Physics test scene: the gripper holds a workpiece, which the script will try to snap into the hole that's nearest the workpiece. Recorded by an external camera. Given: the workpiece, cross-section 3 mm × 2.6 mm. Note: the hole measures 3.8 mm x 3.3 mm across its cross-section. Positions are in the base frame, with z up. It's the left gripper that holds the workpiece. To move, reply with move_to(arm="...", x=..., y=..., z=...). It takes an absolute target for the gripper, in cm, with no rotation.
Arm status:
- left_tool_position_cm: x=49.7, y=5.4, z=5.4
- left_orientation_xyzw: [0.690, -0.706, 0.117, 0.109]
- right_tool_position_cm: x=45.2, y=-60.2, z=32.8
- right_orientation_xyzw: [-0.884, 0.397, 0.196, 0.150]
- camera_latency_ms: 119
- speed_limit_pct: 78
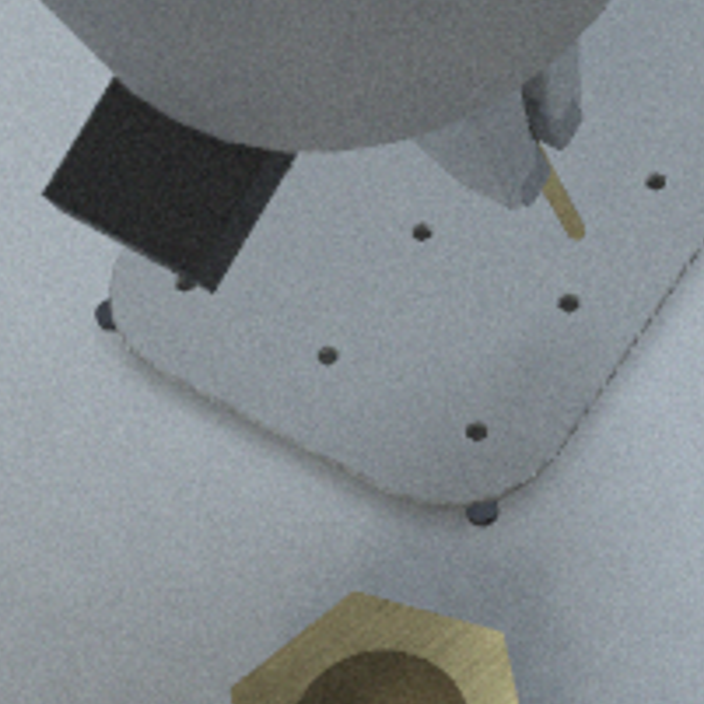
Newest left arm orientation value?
[0.690, -0.706, 0.117, 0.109]

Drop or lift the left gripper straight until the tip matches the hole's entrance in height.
move_to(arm="left", x=49.7, y=5.4, z=3.7)

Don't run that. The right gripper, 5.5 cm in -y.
move_to(arm="right", x=45.2, y=-65.7, z=32.8)
